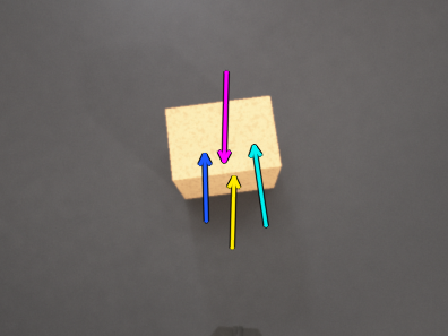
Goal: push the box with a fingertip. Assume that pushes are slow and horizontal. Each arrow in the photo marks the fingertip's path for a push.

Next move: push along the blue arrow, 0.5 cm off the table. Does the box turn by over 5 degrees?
Yes.
